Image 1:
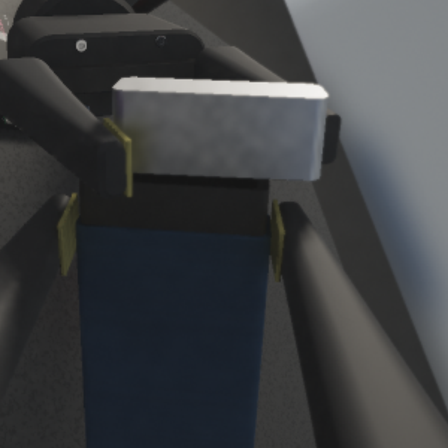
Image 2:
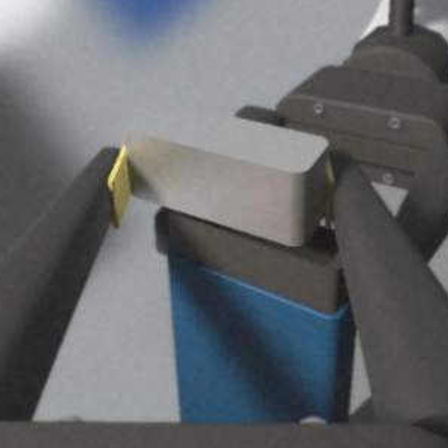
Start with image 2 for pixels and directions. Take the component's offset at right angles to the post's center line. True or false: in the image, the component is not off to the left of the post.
False
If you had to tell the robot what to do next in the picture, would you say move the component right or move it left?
I'd say move it right.
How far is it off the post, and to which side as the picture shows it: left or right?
10.2 mm to the left
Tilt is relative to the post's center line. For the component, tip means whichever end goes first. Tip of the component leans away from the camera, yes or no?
Yes
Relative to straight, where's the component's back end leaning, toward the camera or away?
It's leaning toward the camera.
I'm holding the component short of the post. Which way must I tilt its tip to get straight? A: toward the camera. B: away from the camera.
A
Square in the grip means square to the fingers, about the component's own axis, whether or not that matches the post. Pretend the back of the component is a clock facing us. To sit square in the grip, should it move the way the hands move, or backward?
It should move backward, 27°.
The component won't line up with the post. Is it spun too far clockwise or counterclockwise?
It's spun 2° too far counterclockwise.
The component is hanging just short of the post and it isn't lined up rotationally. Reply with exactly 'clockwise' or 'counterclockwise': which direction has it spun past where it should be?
counterclockwise
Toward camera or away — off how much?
6.5 mm away from the camera.
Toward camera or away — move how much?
6.5 mm toward the camera.
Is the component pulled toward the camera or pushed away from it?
pushed
